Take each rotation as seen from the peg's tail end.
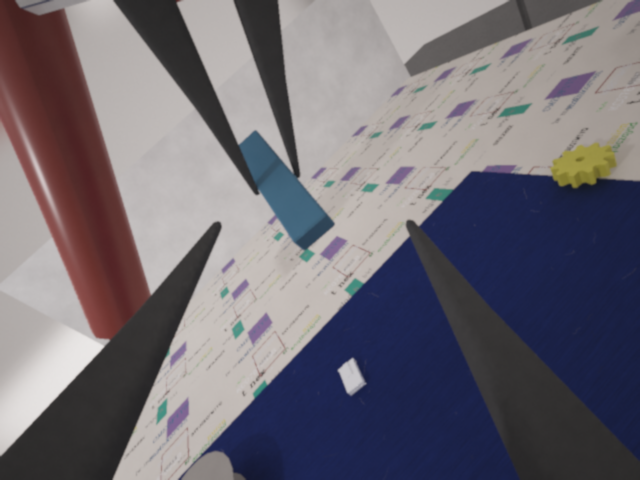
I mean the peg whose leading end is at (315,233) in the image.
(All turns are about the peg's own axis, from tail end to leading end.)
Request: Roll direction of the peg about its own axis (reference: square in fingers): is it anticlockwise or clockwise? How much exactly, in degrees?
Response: clockwise, 20°
